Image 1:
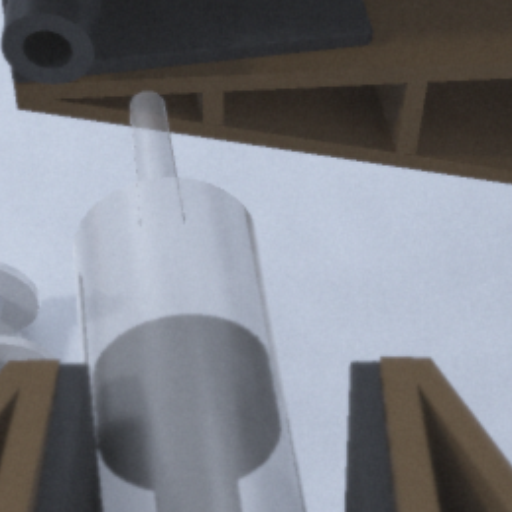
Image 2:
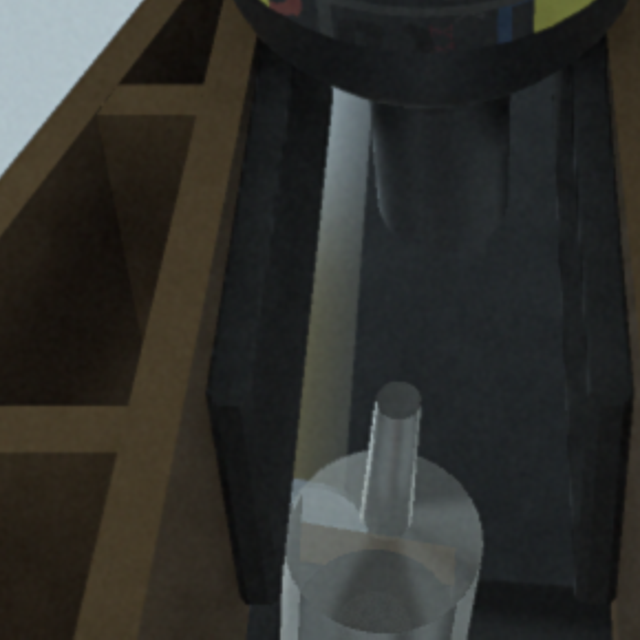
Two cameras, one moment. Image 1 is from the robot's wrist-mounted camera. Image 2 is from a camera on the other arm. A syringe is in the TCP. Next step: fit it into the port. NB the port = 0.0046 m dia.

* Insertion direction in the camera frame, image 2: [0.00, -0.64, -0.77]
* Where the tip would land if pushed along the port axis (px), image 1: x=154, y=29
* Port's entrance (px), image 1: x=47, y=49
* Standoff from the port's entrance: 10 mm
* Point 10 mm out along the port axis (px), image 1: x=35, y=128
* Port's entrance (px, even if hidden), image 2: x=443, y=195
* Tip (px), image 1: x=147, y=105
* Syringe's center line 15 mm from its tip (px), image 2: x=385, y=518
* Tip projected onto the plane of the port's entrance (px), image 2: x=392, y=332
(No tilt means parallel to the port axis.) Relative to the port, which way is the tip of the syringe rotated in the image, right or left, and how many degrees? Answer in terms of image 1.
Left, 8 degrees
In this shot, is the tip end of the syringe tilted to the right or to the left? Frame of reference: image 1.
It's tilted to the left.
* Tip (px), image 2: x=398, y=400
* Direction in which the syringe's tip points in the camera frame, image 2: [0.10, -0.74, -0.66]
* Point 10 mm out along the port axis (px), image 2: x=446, y=271
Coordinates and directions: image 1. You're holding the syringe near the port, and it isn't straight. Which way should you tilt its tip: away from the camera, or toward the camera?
toward
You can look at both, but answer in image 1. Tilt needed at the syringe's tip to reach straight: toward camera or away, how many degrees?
Toward, 7°
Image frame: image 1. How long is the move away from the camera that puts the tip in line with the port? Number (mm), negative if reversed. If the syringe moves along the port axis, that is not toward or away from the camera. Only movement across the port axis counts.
5
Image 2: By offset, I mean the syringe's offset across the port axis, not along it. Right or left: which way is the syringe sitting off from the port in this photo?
left
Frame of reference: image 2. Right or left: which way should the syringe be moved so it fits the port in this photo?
right
